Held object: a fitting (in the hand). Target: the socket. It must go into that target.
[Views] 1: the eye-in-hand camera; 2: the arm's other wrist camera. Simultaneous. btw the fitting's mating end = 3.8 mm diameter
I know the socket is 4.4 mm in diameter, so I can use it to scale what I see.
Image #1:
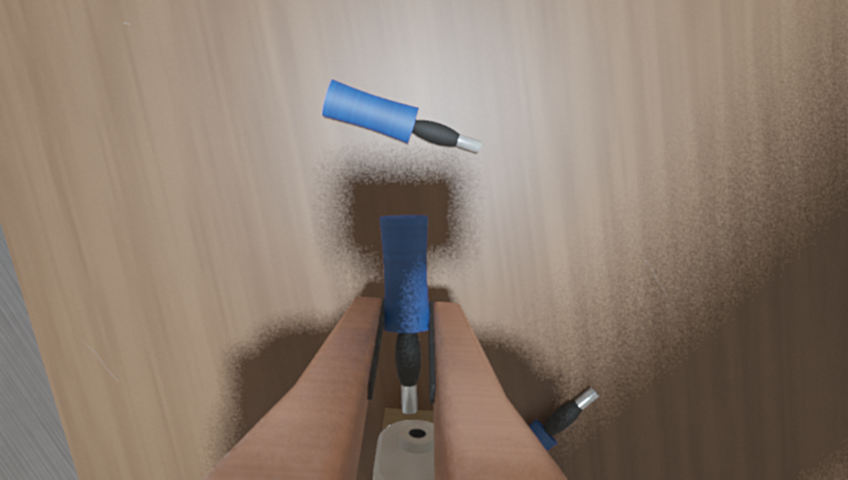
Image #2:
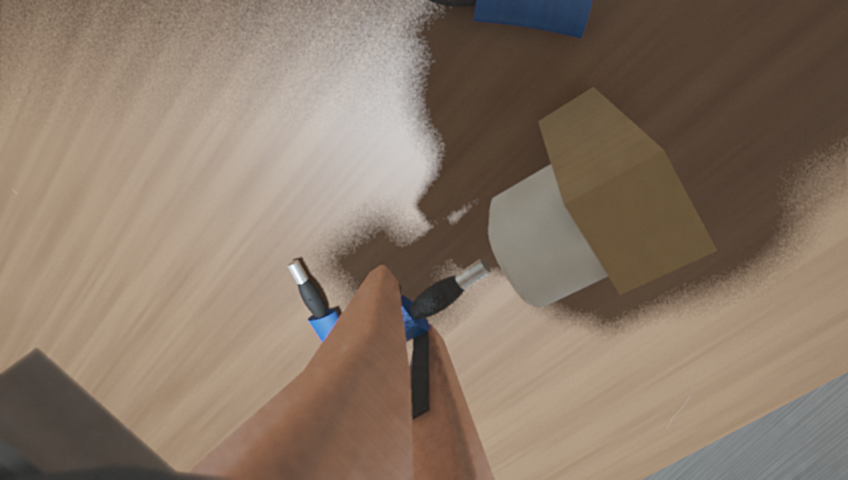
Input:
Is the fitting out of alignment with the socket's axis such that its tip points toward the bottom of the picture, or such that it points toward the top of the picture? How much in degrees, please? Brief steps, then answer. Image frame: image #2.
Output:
Tip at (485, 265)
20 mm back along its center line: (417, 310)
If it were straight, that would be at (412, 304)
The difference has a component of 7.7 px toward the bottom of the picture
At about 4.31 px/mm, that's 7.7 / 4.31 = 1.8 mm
Its rear end leans asin(1.8 / 20) = 5° that way, so its tip points toward the top of the picture
So: up, 5°
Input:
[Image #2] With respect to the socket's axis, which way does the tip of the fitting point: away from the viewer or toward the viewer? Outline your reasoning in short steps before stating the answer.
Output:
Tip at (485, 265)
20 mm back along its center line: (417, 310)
If it were straight, that would be at (412, 304)
The difference has a component of 1.4 px away from the viewer
At about 1.86 px/mm, that's 1.4 / 1.86 = 0.8 mm
Its rear end leans asin(0.8 / 20) = 2° that way, so its tip points toward the viewer
So: toward
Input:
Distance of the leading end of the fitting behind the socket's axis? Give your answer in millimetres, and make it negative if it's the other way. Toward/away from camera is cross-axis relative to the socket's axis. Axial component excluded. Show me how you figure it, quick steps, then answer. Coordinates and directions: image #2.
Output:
Image #2: tip at (485, 265), socket at (500, 249)
Image #1: tip at (409, 410), socket at (417, 433)
Let g be the gap along the axis, d the offset away from image #2's camera, and s the offset downward in image #2
s ≈ 1.5 mm
In image #2 it looks 4.5 mm out along the axis: 0.97 g - 0.24 d = 4.5
In image #1 it looks 5.1 mm out along the axis: 0.86 g + 0.47 d - 0.22 s = 5.1
Solving: g = 5.2 mm, d = 2.1 mm
So: 2.1
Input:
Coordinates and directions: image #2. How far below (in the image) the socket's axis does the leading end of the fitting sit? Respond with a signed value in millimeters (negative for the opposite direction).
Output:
1.5
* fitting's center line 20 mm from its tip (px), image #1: (407, 332)
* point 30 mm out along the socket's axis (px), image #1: (426, 315)
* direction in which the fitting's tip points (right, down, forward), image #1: [0.02, 0.99, 0.17]
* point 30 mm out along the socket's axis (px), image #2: (389, 309)
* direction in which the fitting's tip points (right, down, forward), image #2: [0.75, -0.55, -0.37]
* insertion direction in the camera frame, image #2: [0.81, -0.47, -0.35]
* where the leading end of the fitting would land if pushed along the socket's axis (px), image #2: (506, 254)
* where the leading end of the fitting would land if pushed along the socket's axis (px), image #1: (408, 429)
